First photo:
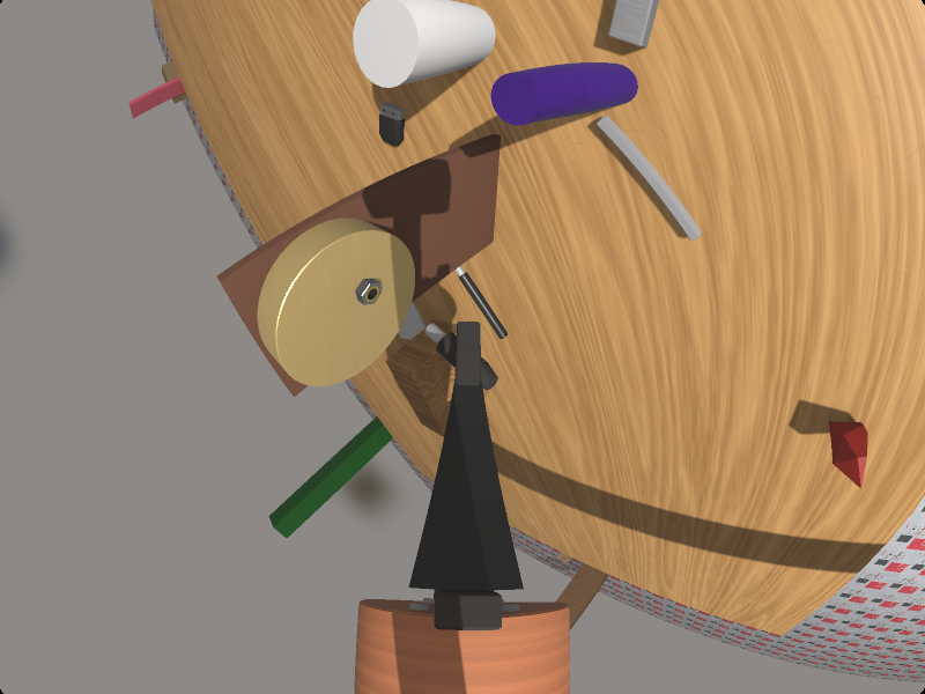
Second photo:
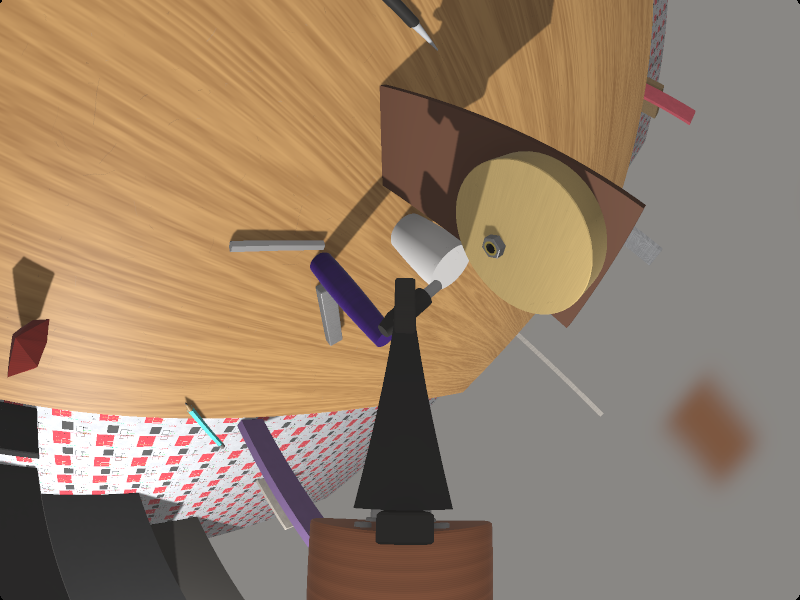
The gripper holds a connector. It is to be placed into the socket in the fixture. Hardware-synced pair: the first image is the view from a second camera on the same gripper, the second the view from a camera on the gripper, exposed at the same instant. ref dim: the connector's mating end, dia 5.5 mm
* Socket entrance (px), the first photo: (372, 294)
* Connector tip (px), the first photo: (429, 327)
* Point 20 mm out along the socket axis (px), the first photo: (400, 313)
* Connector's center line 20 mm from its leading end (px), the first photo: (461, 356)
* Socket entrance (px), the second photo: (490, 248)
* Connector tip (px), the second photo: (438, 283)
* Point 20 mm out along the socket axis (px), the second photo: (465, 264)
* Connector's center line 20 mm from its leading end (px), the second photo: (410, 307)
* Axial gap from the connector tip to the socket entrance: 38 mm
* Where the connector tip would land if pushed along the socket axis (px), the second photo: (488, 252)
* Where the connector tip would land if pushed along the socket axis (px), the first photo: (371, 288)
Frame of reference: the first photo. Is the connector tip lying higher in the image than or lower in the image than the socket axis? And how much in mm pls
2 mm higher
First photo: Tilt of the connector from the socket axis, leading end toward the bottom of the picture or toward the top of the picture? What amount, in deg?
6° up
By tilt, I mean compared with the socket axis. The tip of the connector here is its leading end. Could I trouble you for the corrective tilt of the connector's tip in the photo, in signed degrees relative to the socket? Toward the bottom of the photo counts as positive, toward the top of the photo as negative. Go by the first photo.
+6°
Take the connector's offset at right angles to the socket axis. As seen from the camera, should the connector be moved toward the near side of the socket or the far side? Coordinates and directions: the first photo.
far
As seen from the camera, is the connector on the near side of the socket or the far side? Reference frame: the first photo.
near
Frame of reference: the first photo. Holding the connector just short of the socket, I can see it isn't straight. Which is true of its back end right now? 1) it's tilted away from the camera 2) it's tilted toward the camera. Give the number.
2
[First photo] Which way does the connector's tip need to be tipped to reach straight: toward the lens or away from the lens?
Toward the lens, by 5°.
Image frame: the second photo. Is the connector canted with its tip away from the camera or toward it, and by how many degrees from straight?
Tip away from the camera, 3°
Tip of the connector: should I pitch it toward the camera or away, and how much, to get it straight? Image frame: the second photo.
Toward, 3°
